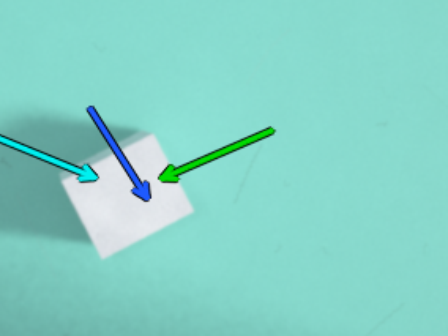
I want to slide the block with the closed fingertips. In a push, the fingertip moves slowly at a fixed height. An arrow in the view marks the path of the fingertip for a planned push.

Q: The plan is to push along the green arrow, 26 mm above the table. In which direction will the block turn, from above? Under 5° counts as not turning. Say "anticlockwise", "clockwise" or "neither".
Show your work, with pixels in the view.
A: The push goes from [271, 130] to [162, 178].
In the view, it goes mostly left.
The center of mass is at [123, 191].
The push's line passes through the center of mass.
Pushing left, through the center of mass, slides it with almost no turn.
Answer: neither
